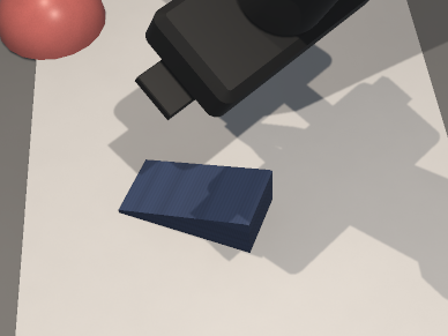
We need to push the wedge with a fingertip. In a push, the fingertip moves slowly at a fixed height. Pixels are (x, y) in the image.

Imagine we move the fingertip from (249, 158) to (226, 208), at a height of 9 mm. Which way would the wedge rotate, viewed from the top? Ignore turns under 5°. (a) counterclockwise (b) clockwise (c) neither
b
